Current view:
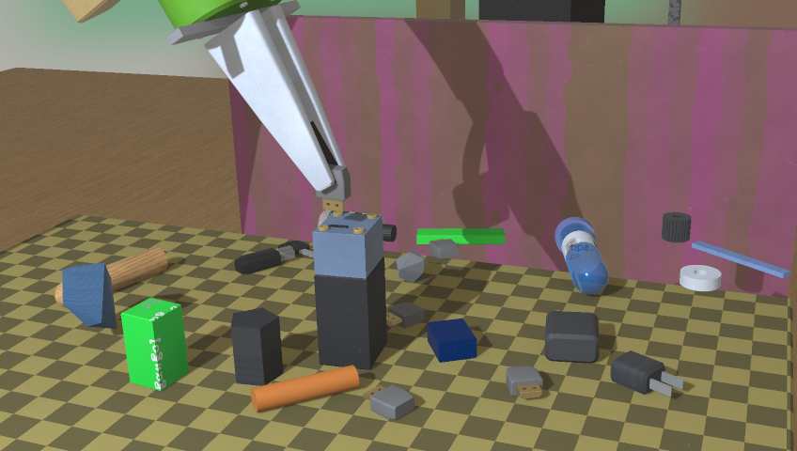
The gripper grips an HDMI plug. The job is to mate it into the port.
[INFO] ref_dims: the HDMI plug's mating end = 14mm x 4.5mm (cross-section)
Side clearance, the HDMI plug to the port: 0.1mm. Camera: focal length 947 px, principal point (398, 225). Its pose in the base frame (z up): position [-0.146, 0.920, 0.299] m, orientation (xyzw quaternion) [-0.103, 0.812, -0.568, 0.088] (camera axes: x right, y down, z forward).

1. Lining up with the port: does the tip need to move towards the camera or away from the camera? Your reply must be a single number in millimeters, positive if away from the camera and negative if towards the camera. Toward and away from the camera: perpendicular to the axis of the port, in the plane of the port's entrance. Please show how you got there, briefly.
Tip at (334, 209), port at (338, 226)
Gap along the axis ≈ 12.1 mm
Pushed straight in, it lands at (335, 227)
Its miss has a component of 1.4 px towards the camera
Scale that way ≈ 0.53 px/mm
Offset = 1.4 / 0.53 = 2.6 mm
Final answer: 2.6

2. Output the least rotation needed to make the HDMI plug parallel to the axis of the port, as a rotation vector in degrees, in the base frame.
[3, 1, 0]

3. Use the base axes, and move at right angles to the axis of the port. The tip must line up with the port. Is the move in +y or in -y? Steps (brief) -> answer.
Move right ≈ 1.9 mm, along [-0.94, -0.34, 0.00]
Move away from the camera ≈ 2.7 mm, along [0.34, -0.94, 0.00]
y: 1.9 × -0.34 + 2.7 × -0.94 = -3.2 mm
Final answer: -y

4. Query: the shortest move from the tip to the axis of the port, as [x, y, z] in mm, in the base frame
[-0.9, -3.2, 0.0]

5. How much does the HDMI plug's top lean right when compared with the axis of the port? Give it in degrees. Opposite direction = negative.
0
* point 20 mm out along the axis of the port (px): (336, 196)
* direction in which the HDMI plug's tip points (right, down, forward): [0.03, 0.92, 0.39]
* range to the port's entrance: 60.6 cm
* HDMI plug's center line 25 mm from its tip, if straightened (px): (332, 171)
